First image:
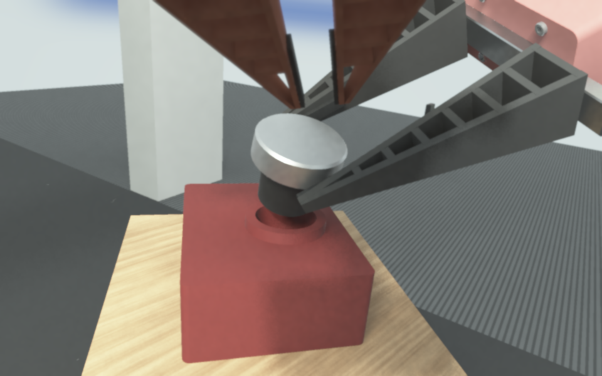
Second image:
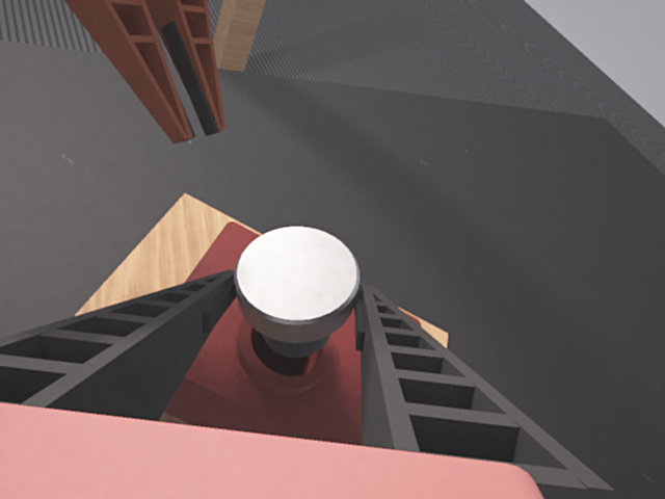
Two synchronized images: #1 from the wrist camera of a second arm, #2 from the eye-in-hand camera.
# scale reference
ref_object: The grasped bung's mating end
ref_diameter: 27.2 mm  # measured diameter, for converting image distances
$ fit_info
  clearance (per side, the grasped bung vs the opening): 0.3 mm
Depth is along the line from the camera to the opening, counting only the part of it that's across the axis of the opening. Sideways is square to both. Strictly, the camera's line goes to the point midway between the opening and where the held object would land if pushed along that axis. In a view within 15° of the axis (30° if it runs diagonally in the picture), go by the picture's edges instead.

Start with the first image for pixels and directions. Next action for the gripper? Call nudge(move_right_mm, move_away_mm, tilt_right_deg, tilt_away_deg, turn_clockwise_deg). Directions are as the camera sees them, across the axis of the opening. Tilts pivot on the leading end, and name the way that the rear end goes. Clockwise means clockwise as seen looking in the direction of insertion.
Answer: nudge(0.9, 0.4, -9, 18, 0)
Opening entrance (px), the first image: (286, 215)
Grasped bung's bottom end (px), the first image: (285, 197)
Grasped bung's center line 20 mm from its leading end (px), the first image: (295, 161)
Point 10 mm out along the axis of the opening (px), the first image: (287, 195)
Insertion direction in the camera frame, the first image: [-0.09, 0.93, 0.36]
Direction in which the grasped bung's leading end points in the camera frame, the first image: [-0.25, 0.75, 0.61]
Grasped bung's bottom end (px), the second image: (296, 326)
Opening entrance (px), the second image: (287, 340)
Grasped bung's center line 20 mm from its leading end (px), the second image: (297, 292)
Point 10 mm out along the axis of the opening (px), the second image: (297, 327)
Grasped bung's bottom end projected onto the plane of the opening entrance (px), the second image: (288, 338)
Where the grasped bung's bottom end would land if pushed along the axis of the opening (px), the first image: (284, 215)
